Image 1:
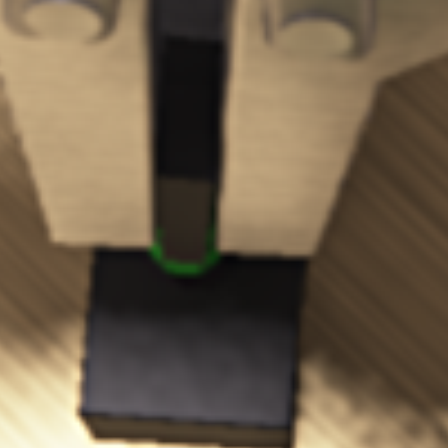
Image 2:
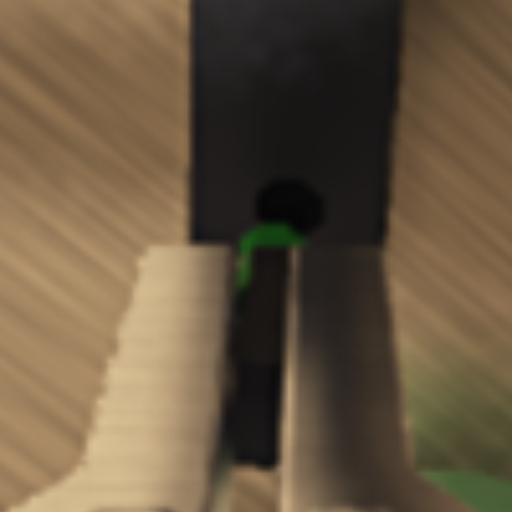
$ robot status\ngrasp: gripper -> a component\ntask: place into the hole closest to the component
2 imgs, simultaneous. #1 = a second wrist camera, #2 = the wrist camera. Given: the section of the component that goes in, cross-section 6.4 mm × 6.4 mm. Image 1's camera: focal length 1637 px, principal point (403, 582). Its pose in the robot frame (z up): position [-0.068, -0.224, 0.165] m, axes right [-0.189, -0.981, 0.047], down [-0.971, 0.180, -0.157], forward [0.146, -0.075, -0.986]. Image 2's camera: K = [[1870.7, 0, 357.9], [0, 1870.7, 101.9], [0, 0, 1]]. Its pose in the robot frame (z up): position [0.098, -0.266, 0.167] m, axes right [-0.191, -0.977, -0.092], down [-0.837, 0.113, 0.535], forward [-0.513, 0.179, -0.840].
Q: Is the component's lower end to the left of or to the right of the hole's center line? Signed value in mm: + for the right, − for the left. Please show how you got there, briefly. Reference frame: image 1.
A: Tip at (185, 242), hole at (201, 253)
Gap along the axis ≈ 5.8 mm
Pushed straight in, it lands at (190, 264)
Its miss has a component of 13.0 px to the left
Scale that way ≈ 10.24 px/mm
Offset = 13.0 / 10.24 = 1.3 mm
Answer: -1.3
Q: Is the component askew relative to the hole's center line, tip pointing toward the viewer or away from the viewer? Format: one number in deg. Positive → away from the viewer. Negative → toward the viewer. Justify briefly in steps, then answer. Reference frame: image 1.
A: Tip at (185, 242)
20 mm back along its center line: (188, 144)
If it were straight, that would be at (165, 154)
The difference has a component of 5.5 px away from the viewer
At about 11.5 px/mm, that's 5.5 / 11.5 = 0.5 mm
Its rear end leans asin(0.5 / 20) = 1° that way, so its tip points toward the viewer
Answer: -1
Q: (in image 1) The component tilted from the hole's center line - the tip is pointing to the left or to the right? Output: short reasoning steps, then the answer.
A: Tip at (185, 242)
20 mm back along its center line: (188, 144)
If it were straight, that would be at (165, 154)
The difference has a component of 24.3 px to the right
At about 12.17 px/mm, that's 24.3 / 12.17 = 2.0 mm
Its rear end leans asin(2.0 / 20) = 6° that way, so its tip points to the left
Answer: Left
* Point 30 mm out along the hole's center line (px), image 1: (174, 120)
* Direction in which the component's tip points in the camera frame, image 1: [-0.14, 0.20, 0.97]
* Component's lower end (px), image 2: (272, 250)
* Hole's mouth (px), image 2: (289, 208)
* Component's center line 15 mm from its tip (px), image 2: (266, 340)
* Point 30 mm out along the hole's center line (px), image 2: (248, 402)
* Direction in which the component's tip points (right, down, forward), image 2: [0.00, -0.50, 0.87]
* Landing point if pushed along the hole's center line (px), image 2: (279, 216)
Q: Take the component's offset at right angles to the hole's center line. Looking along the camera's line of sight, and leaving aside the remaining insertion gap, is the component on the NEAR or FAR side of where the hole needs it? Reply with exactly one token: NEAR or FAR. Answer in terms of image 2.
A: FAR
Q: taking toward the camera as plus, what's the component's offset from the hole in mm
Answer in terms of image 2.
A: -1.3 mm
